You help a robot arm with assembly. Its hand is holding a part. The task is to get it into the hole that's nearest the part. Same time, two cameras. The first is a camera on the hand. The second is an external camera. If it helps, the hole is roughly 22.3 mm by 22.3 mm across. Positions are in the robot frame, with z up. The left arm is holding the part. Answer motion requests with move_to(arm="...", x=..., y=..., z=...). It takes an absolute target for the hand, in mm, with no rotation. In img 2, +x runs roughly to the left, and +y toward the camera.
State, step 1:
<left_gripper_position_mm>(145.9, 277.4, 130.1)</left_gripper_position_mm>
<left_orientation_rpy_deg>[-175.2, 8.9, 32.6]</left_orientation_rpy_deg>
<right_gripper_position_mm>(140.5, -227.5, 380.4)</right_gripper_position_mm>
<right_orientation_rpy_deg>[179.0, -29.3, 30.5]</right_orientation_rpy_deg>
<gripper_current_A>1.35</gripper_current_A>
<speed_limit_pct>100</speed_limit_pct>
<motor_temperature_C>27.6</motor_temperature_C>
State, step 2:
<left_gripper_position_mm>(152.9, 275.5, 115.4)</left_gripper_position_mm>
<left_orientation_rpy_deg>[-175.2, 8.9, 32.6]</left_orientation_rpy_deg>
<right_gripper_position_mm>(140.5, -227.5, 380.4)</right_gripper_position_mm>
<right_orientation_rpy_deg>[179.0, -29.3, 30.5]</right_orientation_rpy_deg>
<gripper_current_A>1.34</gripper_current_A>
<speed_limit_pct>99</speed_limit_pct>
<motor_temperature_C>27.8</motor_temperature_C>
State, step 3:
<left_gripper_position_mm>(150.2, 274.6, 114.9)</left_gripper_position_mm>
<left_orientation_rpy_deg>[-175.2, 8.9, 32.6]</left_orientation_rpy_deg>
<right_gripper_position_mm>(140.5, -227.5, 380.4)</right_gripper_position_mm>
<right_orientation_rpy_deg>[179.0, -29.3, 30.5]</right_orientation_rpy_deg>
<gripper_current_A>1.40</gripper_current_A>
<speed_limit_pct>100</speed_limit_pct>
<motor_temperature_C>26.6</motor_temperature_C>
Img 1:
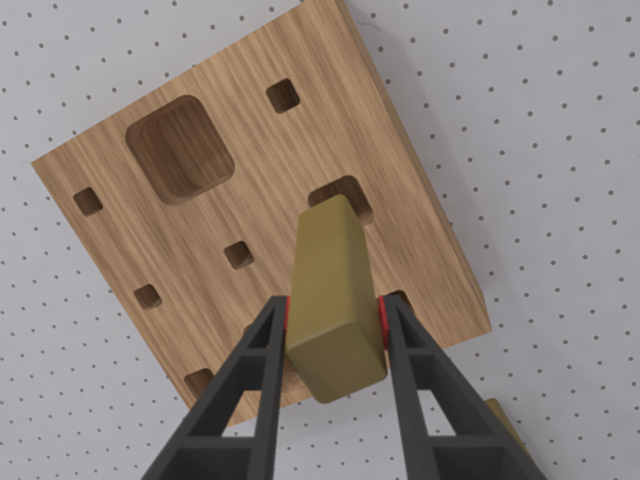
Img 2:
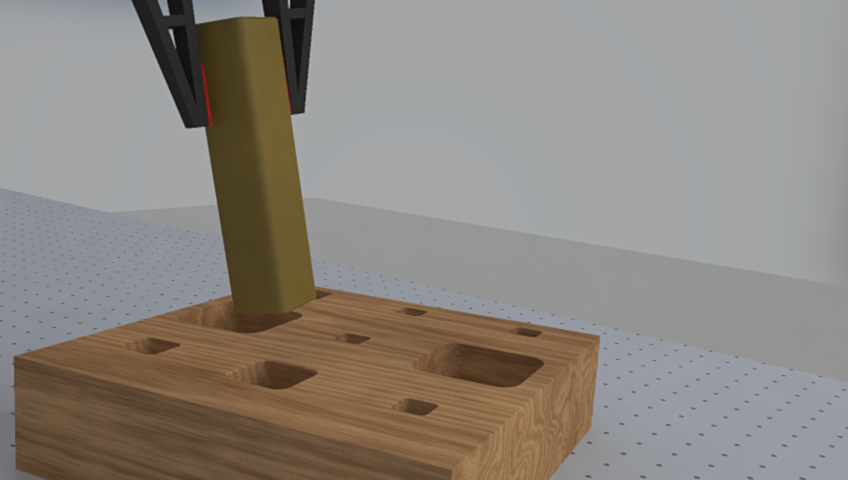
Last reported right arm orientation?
[179.0, -29.3, 30.5]
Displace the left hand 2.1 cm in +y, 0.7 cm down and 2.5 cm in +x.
move_to(arm="left", x=175.2, y=295.6, z=107.9)
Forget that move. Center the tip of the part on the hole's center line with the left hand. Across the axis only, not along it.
move_to(arm="left", x=150.6, y=275.3, z=114.9)
